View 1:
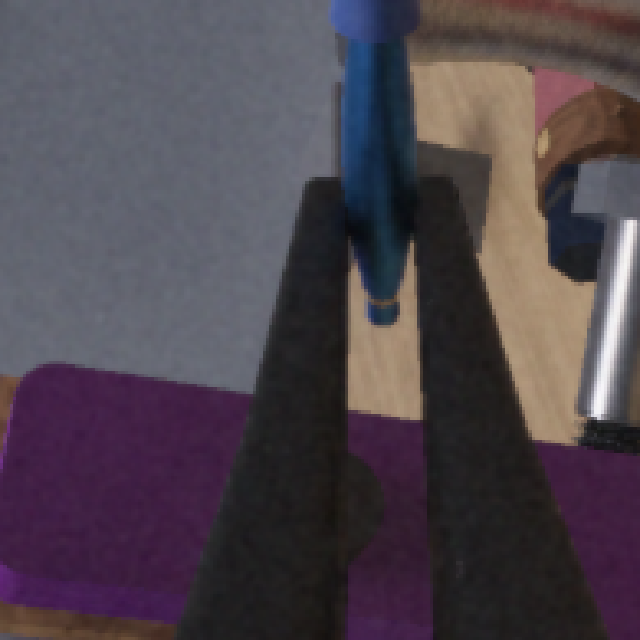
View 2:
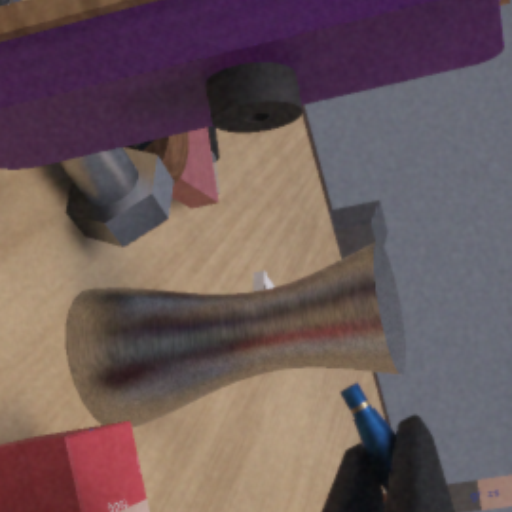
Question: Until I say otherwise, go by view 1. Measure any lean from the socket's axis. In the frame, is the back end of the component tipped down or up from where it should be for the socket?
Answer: up
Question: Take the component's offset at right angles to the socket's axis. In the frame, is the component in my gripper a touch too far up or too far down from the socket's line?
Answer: down
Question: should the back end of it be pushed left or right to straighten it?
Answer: right
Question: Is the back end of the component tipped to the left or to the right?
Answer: left
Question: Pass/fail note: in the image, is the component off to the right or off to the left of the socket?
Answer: Off to the left
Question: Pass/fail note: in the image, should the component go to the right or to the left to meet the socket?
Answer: To the right
